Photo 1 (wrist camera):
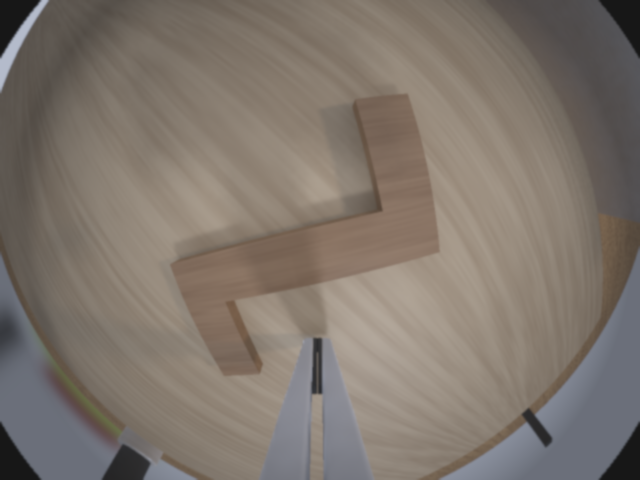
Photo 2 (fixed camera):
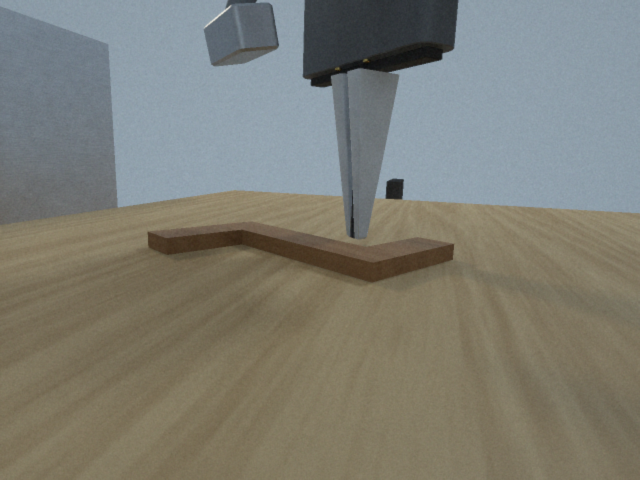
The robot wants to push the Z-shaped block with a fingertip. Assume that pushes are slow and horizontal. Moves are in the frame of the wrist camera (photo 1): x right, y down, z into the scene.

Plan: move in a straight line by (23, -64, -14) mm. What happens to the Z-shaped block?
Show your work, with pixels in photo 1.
The push goes from (317, 342) to (363, 233).
In photo 1, it goes mostly up.
The center of mass is at (298, 257).
The push's line passes right of the center of mass.
Pushing up, right of the center of mass, turns it counterclockwise.
Answer: It slides, and turns counterclockwise by about 10° (seen from above).
